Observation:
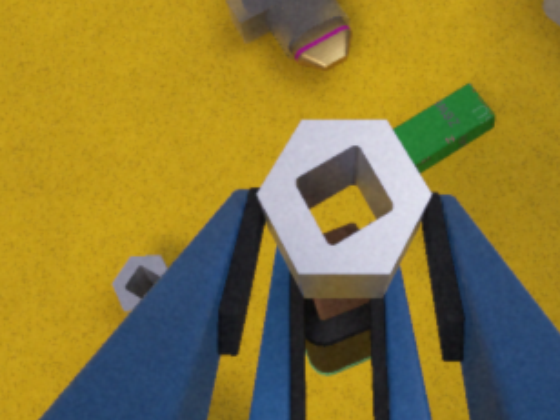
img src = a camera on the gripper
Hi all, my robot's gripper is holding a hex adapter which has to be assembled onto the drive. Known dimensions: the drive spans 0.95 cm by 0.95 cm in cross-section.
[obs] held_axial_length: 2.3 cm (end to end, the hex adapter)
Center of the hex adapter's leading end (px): (343, 228)
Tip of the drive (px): (337, 259)
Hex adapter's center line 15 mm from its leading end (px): (343, 207)
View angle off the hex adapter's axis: 11°
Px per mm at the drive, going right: 6.6
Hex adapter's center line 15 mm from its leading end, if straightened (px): (343, 207)
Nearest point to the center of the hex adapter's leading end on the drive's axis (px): (337, 256)
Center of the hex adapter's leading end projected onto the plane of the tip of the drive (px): (343, 232)

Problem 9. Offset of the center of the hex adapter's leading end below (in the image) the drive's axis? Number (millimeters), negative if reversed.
-4.0

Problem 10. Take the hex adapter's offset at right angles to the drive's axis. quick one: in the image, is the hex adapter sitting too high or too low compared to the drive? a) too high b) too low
a

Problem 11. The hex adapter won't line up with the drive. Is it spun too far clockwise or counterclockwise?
It's spun 9° too far counterclockwise.
